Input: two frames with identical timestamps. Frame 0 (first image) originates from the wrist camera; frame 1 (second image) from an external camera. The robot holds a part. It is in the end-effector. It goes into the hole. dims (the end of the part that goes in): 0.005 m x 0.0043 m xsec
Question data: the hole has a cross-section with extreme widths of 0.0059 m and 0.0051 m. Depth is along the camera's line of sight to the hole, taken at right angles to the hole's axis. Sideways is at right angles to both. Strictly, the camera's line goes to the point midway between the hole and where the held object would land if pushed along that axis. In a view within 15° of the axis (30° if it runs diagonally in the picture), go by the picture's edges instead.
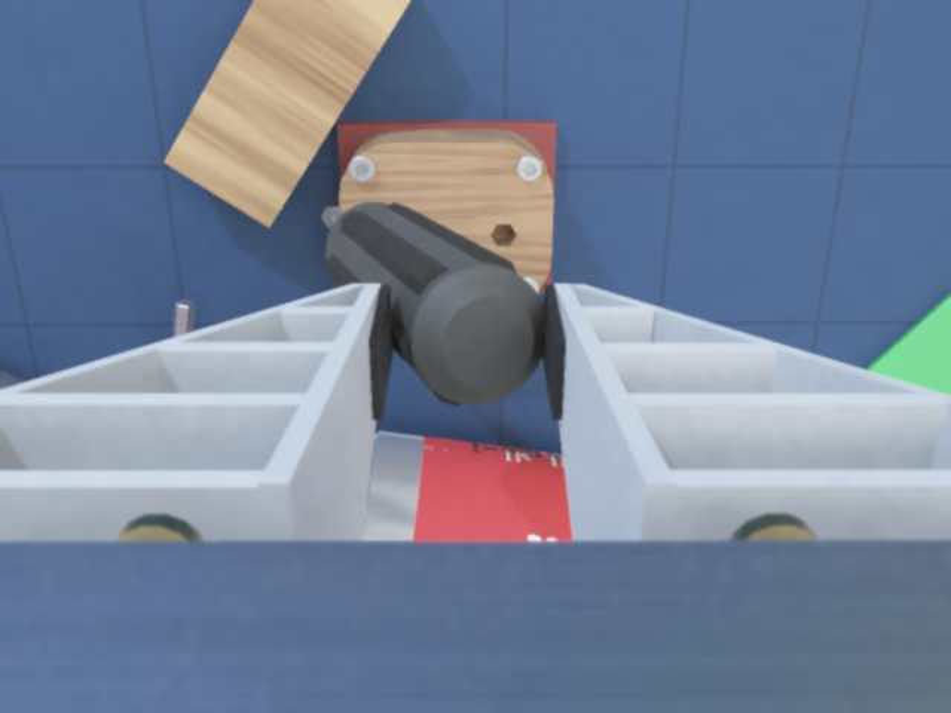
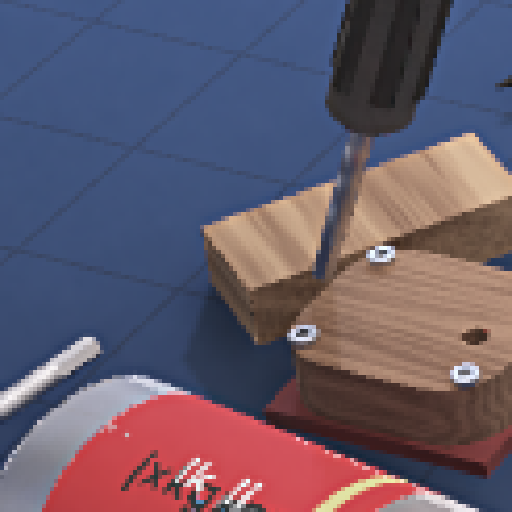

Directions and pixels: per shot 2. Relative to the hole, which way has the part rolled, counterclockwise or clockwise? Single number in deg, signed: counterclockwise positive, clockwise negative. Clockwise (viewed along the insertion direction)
0

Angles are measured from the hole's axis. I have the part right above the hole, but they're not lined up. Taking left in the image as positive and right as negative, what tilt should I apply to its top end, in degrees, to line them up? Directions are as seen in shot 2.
19°

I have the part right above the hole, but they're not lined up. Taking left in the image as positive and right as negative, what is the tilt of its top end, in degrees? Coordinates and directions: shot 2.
-19°

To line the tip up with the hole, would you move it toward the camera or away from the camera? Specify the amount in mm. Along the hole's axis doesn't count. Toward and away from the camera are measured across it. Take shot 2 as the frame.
Toward, 26.9 mm

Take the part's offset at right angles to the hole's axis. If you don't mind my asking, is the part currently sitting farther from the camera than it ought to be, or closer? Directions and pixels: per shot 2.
farther

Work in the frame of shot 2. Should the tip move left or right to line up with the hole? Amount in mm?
Right, 27.0 mm
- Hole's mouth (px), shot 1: (503, 235)
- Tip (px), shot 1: (332, 216)
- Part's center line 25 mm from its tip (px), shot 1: (354, 234)
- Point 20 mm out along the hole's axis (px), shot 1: (507, 264)
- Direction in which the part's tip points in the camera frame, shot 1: [-0.31, -0.27, 0.91]
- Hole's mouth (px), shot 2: (474, 336)
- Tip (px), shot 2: (322, 274)
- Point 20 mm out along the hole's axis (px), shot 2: (464, 256)
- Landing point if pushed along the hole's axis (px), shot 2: (323, 281)
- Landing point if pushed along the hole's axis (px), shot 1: (333, 214)
